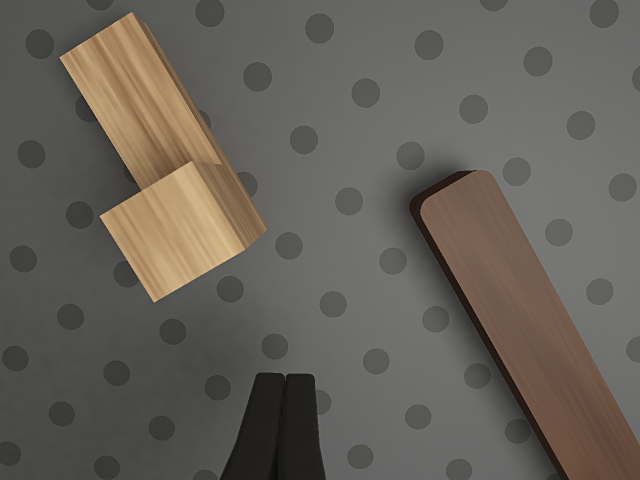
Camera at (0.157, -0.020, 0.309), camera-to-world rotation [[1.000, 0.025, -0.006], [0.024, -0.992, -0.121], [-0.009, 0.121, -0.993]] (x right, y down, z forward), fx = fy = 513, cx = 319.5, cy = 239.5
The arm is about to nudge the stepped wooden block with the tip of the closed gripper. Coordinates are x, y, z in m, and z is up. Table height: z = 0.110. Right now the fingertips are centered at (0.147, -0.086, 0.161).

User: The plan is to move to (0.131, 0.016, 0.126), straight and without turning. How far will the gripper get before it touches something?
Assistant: About 0.039 m
